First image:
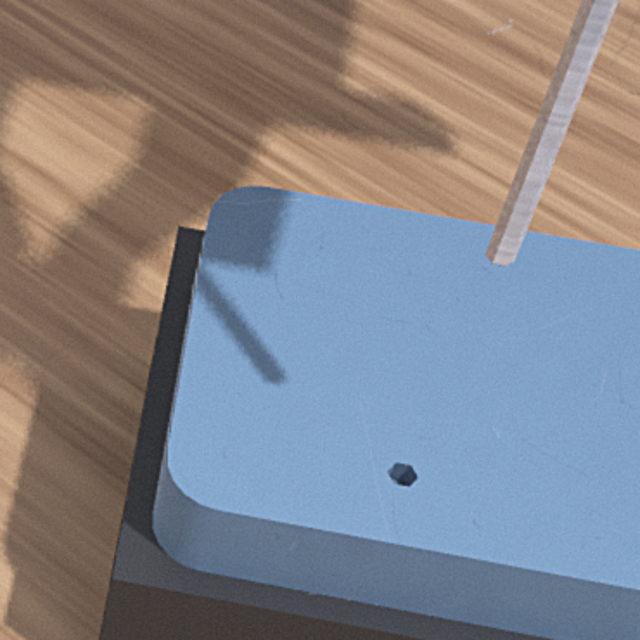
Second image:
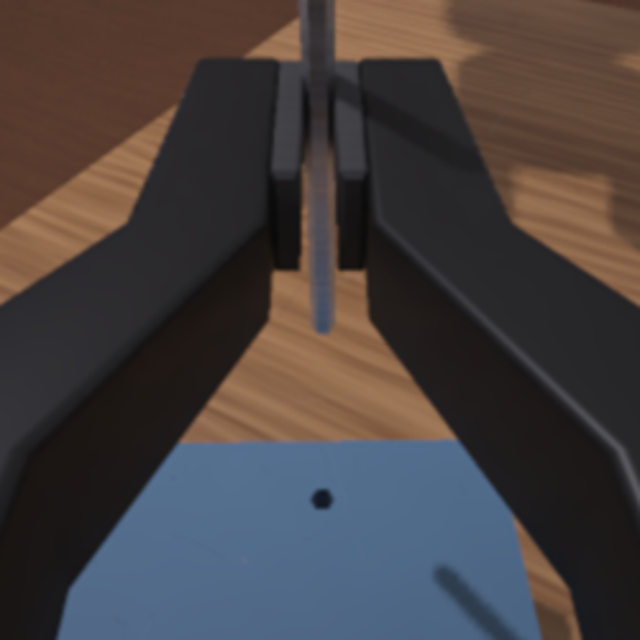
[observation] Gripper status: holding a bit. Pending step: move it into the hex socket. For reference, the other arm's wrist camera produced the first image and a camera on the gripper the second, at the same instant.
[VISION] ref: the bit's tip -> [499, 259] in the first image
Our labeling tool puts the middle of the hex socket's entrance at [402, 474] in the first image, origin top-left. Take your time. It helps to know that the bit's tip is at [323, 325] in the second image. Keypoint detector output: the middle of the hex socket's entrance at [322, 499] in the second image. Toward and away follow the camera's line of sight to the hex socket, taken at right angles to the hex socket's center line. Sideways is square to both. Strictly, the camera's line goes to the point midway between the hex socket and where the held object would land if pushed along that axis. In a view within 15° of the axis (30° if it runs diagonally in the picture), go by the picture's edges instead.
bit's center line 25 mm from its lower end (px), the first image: [581, 49]
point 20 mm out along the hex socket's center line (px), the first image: [445, 381]
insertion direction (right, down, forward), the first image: [-0.02, 0.54, 0.84]
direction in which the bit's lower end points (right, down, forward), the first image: [-0.09, 0.72, 0.69]
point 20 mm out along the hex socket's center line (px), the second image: [322, 419]
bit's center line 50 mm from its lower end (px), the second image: [317, 52]
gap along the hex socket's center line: 40.8 mm
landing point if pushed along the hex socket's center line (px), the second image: [322, 504]
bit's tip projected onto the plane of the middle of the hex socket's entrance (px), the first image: [402, 469]
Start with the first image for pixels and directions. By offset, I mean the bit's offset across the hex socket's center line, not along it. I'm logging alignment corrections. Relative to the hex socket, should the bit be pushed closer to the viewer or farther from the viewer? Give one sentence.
It should be pushed closer to the viewer.
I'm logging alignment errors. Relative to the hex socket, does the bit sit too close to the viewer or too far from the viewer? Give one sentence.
It sits too far from the viewer.
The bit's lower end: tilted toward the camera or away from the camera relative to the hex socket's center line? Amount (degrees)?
toward, 14 degrees
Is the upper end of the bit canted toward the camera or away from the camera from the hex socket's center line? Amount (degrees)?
away, 14 degrees
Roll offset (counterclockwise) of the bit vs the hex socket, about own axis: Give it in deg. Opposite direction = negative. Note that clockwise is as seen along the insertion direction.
-1
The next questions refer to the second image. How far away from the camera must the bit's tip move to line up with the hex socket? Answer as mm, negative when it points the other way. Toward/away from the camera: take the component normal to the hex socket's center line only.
0.9
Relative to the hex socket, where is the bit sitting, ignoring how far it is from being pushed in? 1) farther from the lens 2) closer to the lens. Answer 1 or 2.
2
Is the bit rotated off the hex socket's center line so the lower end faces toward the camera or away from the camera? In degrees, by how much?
away, 14 degrees
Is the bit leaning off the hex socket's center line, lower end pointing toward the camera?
no
